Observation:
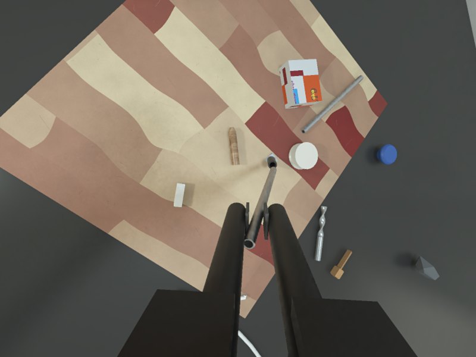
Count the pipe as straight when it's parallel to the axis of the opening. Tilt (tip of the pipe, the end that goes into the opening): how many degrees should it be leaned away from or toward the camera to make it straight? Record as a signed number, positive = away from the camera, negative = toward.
-3.6°
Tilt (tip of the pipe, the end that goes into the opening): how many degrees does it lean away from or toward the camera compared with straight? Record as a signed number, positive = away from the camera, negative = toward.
3.6°
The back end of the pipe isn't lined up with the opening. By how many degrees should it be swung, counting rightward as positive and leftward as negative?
+10.5°
